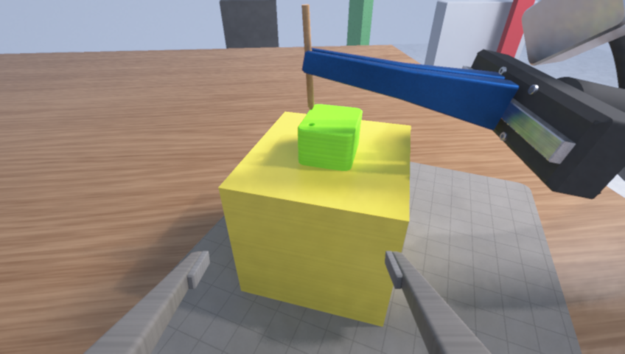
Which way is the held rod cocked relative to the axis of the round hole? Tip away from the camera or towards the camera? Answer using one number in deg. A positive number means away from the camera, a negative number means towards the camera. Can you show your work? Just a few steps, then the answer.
If it were straight, the held rod would be seen about 68° from end-on
It's seen about 67° from end-on
Its back end leans 68 - 67 = 1° towards the camera, so its tip points away from the camera
Answer: 1
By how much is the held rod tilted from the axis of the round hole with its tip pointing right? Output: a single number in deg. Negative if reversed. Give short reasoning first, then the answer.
Tip at (311, 109)
50 mm back along its center line: (306, 19)
If it were straight, that would be at (311, 19)
The difference has a component of 4.8 px left
At about 1.91 px/mm, that's 4.8 / 1.91 = 2.5 mm
Its back end leans asin(2.5 / 50) = 3° that way, so its tip points right
Answer: 3
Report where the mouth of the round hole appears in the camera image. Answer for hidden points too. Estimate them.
(311, 124)
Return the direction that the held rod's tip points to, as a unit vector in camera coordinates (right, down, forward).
[0.05, 0.81, 0.58]
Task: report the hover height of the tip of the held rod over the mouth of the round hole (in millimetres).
10.0 mm
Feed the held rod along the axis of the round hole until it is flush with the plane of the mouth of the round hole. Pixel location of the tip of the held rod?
(311, 124)
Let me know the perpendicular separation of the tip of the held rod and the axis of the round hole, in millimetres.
0.7 mm
